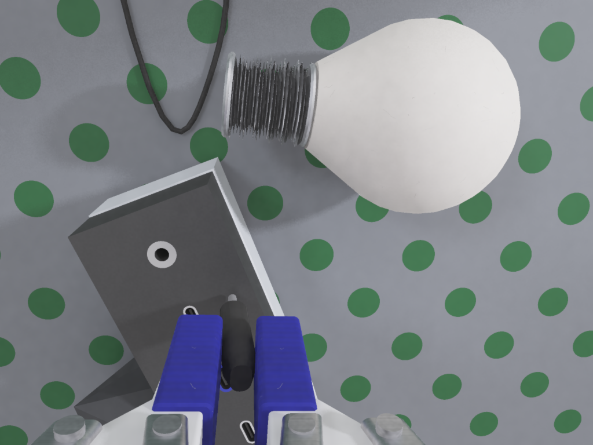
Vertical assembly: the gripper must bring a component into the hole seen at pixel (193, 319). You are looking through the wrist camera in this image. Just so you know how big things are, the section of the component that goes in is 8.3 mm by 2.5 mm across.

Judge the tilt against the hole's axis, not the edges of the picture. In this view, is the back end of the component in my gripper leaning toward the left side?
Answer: No

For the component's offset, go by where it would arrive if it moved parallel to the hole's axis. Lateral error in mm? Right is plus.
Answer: 10.8 mm

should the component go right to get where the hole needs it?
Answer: no

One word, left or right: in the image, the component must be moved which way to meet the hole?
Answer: left

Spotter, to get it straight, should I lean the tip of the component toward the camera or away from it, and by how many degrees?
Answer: Toward the camera, 3°

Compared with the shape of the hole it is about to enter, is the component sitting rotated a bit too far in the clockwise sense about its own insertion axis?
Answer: Yes

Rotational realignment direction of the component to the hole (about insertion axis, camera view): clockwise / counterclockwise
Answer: counterclockwise

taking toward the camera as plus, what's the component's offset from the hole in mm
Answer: +7.0 mm

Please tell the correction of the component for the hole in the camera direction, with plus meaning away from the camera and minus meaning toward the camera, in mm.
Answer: +7.0 mm
